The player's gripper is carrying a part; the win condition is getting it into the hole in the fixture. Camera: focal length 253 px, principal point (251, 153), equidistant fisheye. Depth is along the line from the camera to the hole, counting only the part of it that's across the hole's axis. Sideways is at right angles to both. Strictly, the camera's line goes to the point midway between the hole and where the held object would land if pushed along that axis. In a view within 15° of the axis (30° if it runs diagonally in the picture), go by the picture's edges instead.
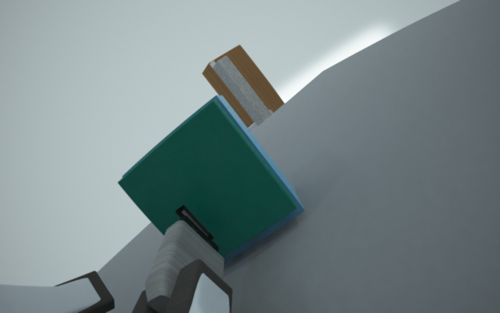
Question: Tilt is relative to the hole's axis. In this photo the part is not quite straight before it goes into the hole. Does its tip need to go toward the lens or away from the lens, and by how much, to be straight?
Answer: Away from the lens, 3°
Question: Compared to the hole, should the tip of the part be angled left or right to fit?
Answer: Right.
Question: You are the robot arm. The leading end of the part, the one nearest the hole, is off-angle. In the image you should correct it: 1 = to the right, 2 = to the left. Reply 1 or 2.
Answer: 1
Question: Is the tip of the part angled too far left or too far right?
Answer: Too far left
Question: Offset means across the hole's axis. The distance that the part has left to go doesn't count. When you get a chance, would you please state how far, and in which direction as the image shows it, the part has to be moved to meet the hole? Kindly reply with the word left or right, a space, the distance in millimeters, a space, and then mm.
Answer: left 3.0 mm
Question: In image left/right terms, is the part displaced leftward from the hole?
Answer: No
